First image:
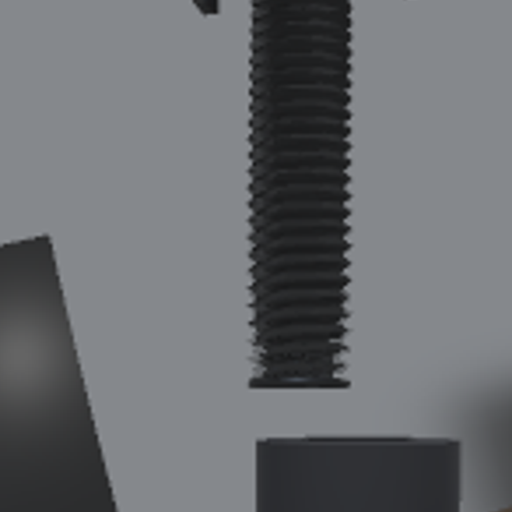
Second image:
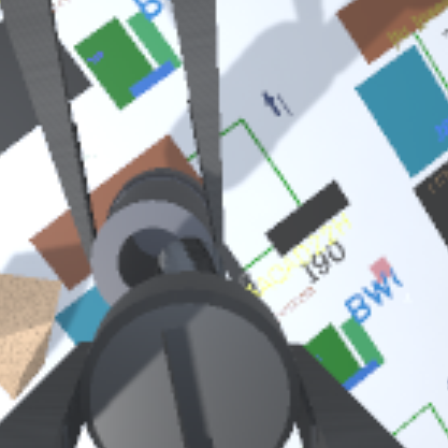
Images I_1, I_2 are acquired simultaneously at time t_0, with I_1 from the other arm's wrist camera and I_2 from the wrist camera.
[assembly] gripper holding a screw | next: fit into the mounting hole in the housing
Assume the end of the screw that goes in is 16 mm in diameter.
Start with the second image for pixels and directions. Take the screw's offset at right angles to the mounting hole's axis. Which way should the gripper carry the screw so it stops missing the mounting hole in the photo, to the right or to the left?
It should carry it to the left.
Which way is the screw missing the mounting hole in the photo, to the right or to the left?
It's missing it to the right.
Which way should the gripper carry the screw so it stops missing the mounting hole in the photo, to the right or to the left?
It should carry it to the left.
